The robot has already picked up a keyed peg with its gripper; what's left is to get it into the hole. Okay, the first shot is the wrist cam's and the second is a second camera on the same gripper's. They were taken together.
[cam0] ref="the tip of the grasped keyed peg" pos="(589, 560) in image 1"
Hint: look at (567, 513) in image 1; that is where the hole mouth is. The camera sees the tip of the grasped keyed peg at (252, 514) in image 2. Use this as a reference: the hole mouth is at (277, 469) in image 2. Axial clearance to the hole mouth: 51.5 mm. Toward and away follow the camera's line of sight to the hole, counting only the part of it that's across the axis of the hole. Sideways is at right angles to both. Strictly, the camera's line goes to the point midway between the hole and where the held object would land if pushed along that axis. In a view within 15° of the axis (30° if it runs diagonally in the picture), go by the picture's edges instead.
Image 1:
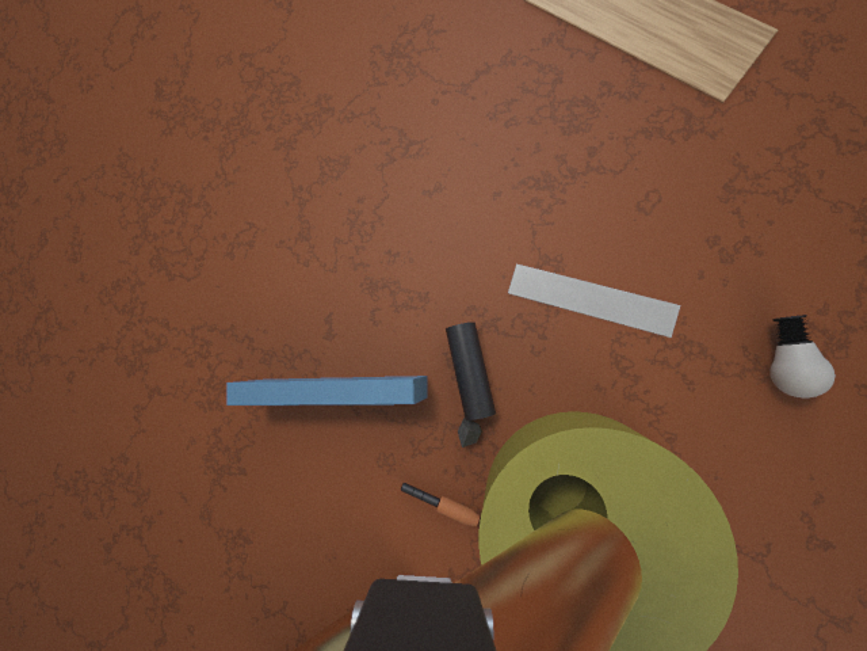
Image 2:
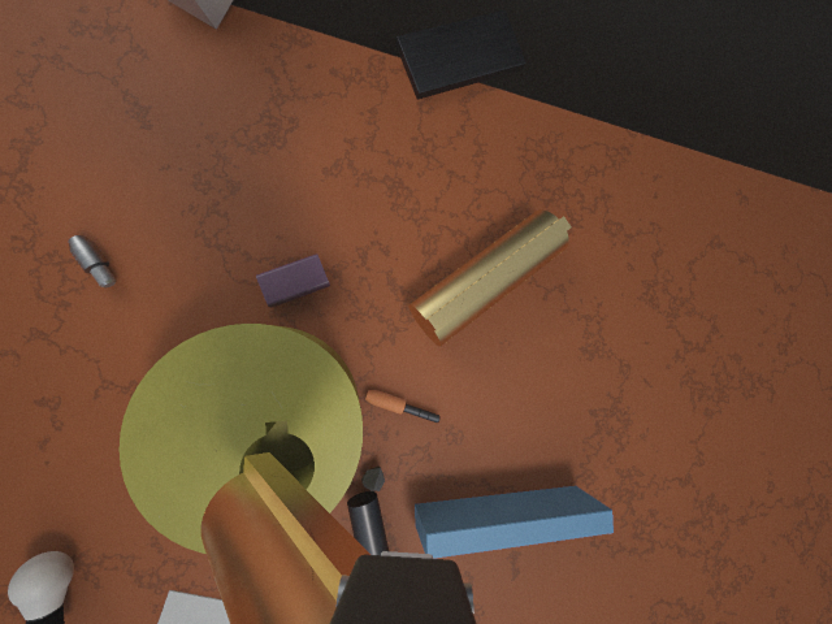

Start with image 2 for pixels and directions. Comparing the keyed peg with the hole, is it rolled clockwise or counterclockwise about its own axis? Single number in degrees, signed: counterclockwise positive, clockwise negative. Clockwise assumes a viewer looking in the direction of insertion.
-6

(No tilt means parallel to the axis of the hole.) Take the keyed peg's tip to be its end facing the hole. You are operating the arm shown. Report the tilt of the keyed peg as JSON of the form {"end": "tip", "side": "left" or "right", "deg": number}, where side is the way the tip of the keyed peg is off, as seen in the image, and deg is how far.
{"end": "tip", "side": "left", "deg": 27}

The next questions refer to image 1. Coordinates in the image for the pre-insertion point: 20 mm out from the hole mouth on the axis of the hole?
(573, 529)

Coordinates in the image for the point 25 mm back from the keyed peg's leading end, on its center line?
(567, 583)

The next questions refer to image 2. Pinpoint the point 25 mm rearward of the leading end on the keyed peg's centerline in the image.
(270, 543)

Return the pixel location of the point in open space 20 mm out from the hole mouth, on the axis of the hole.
(270, 482)

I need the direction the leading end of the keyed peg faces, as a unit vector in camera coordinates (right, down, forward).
[-0.62, -0.02, 0.78]

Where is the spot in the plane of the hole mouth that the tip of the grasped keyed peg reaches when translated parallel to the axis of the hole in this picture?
(275, 471)

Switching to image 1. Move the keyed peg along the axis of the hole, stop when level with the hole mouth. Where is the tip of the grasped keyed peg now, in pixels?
(569, 511)
